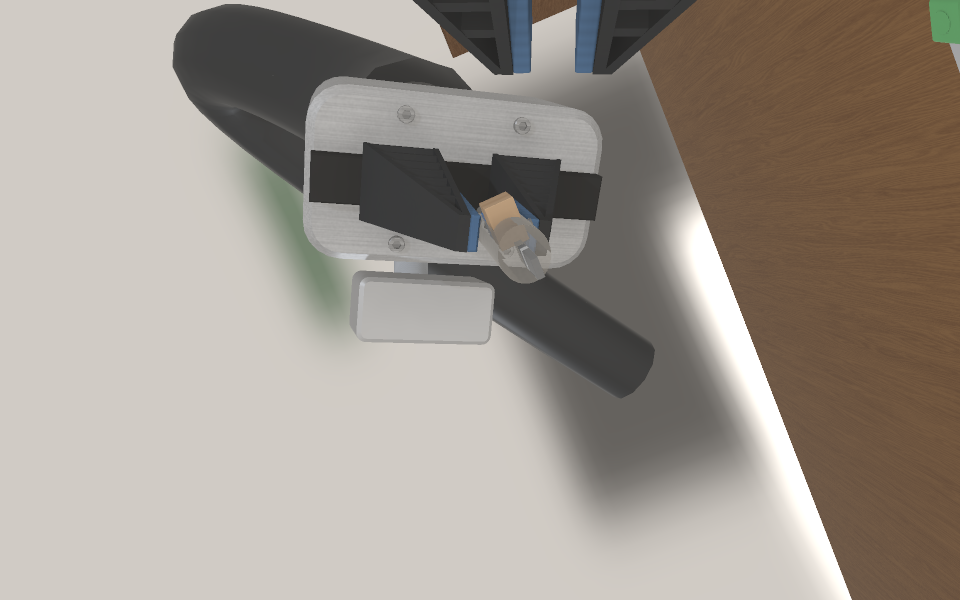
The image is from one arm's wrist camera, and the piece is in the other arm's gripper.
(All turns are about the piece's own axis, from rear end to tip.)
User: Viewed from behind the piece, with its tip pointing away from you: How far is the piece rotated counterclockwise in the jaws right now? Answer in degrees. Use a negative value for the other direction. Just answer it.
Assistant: -29

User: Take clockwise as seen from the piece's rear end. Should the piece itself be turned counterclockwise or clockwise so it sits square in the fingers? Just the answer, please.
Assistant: counterclockwise
